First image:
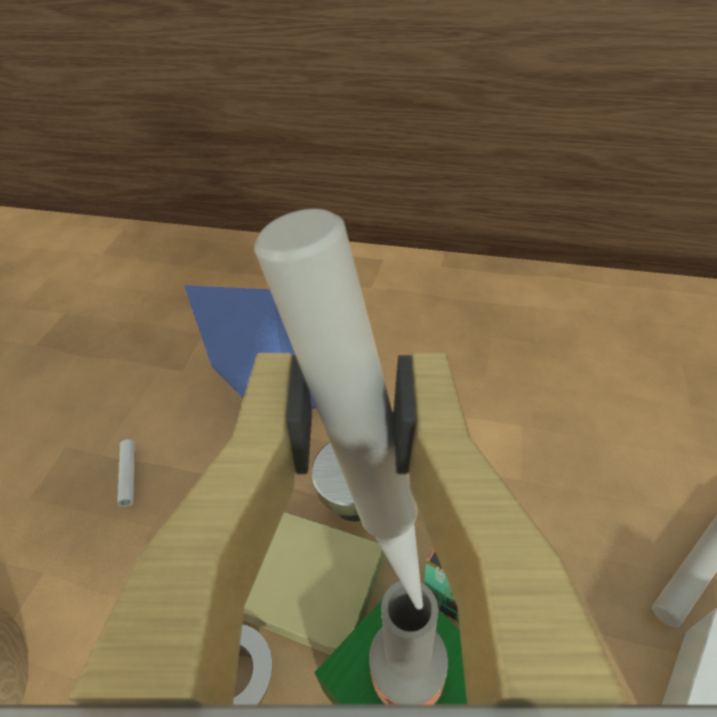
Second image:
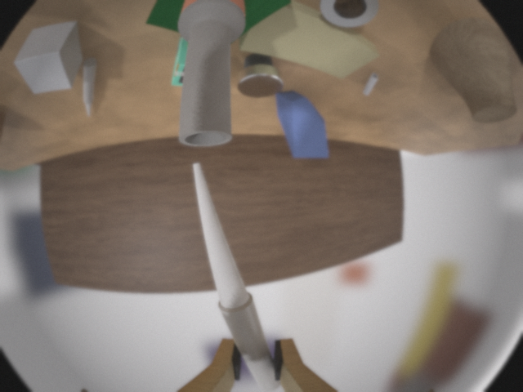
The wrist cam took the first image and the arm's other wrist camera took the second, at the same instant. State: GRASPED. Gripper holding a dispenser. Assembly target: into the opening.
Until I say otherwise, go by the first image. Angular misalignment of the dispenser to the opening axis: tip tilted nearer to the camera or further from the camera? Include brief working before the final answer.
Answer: Tip at [419, 605]
50 mm back along its center line: [390, 516]
If it were straight, that would be at [423, 532]
The difference has a component of 14.5 px further from the camera
At about 3.95 px/mm, that's 14.5 / 3.95 = 3.7 mm
Its rear end leans asin(3.7 / 50) = 4° that way, so its tip points nearer to the camera
Answer: Nearer
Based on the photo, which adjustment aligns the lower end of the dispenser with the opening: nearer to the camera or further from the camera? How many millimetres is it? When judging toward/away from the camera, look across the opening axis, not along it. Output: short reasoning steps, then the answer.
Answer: The first image: tip at [419, 605], opening at [409, 608]
The second image: tip at [196, 163], opening at [205, 139]
Let g be the gap along the axis, d the offset away from the first image's camera, and s the offset to the right in the first image
s ≈ 2.8 mm
In the first image it looks 1.0 mm out along the axis: 0.31 g + 0.95 d - 0.02 s = 1.0
In the second image it looks 7.7 mm out along the axis: 0.96 g + 0.29 d + 0.05 s = 7.7
Solving: g = 8.4 mm, d = -1.6 mm
Answer: Further, 1.6 mm
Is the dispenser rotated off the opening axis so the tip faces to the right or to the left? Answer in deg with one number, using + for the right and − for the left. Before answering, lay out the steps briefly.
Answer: Tip at [419, 605]
50 mm back along its center line: [390, 516]
If it were straight, that would be at [423, 532]
The difference has a component of 34.4 px to the left
At about 4.23 px/mm, that's 34.4 / 4.23 = 8.1 mm
Its rear end leans asin(8.1 / 50) = 9° that way, so its tip points to the right
Answer: +9
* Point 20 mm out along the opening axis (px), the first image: [410, 584]
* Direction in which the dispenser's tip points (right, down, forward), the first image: [0.21, 0.73, 0.65]
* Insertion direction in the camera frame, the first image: [0.06, 0.68, 0.73]
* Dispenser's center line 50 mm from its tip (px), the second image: [233, 297]
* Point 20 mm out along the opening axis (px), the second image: [207, 199]
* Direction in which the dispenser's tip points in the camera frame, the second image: [-0.21, -0.97, -0.13]
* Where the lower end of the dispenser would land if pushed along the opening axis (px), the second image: [196, 138]
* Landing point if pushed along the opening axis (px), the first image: [418, 614]
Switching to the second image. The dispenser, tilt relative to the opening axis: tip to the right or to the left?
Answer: Left
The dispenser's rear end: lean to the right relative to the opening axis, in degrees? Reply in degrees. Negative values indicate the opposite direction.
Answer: +10
